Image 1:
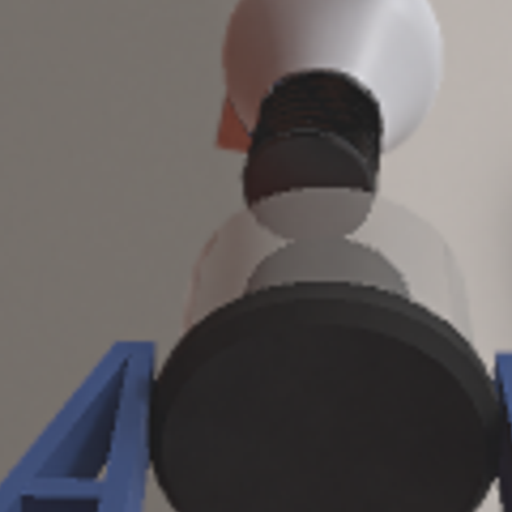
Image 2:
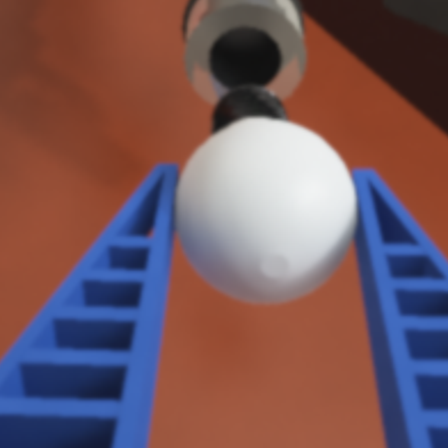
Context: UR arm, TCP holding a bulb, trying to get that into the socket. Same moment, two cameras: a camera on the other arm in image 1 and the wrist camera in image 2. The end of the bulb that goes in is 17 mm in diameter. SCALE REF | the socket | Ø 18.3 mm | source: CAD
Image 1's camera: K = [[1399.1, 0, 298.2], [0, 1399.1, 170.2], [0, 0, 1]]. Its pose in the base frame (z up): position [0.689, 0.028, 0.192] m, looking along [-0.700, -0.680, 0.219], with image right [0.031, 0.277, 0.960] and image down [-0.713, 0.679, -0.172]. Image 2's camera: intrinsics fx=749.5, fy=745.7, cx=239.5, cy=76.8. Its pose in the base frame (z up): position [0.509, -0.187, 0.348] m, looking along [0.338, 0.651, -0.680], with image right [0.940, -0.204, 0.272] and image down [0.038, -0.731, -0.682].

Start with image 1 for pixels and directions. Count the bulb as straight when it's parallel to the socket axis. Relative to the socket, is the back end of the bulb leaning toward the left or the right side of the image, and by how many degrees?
Toward the right side, 4 degrees
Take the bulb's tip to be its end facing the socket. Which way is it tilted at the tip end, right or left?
left
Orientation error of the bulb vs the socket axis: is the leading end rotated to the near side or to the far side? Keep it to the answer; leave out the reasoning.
Far side
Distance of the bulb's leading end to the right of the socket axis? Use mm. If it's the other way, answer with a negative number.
-2.6
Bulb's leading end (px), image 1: [308, 191]
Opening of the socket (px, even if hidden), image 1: [326, 309]
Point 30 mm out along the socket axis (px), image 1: [329, 173]
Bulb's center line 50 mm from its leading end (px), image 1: [339, 20]
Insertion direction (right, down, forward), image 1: [-0.03, 0.48, -0.87]
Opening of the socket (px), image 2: [245, 60]
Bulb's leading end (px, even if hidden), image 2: [248, 118]
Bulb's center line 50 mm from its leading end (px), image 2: [273, 256]
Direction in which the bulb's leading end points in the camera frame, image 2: [-0.07, -0.40, 0.92]
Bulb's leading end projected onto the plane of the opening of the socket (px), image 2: [245, 69]
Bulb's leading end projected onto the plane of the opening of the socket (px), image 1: [302, 303]
